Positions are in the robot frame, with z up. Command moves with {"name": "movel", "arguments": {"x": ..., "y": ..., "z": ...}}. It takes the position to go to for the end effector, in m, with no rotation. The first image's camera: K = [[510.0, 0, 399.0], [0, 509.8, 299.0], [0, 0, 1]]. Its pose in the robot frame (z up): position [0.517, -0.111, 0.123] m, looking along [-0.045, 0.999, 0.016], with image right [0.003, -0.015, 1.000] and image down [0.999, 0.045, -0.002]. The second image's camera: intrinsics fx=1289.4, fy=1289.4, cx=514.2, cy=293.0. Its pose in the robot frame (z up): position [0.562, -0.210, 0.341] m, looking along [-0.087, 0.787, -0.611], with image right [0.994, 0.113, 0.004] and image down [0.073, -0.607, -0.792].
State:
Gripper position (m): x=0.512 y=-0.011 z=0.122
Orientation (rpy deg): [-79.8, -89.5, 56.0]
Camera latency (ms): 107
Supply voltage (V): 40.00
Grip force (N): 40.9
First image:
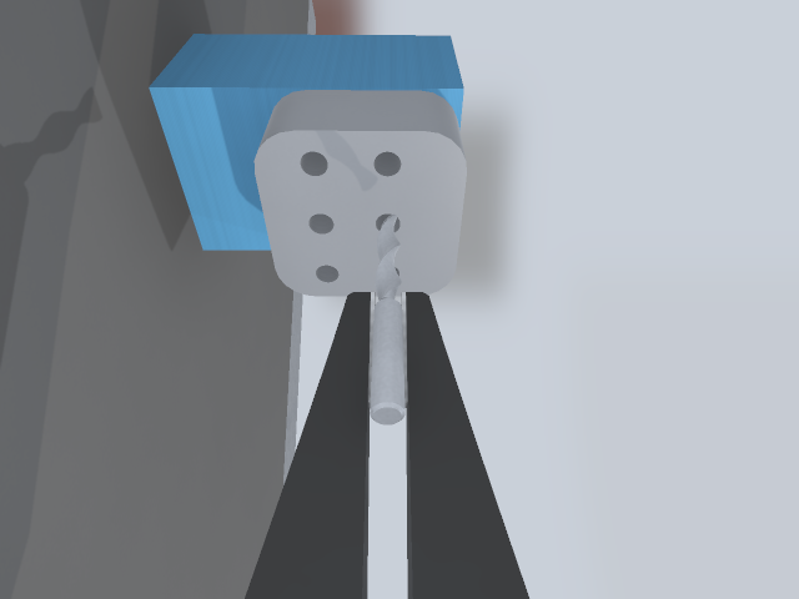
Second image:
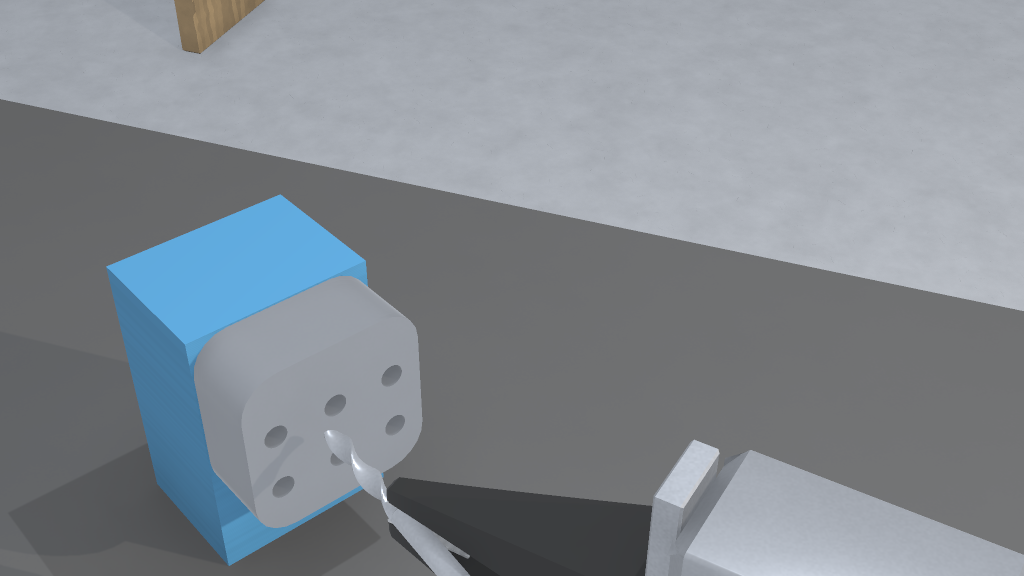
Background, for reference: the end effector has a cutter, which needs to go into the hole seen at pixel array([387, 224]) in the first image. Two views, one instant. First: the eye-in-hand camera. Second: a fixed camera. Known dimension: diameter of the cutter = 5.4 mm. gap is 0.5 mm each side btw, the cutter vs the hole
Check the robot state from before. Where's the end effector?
x=0.512 y=-0.011 z=0.122
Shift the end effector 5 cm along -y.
{"name": "movel", "arguments": {"x": 0.512, "y": -0.061, "z": 0.122}}
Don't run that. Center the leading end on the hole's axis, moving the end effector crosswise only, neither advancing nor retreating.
{"name": "movel", "arguments": {"x": 0.516, "y": -0.006, "z": 0.122}}
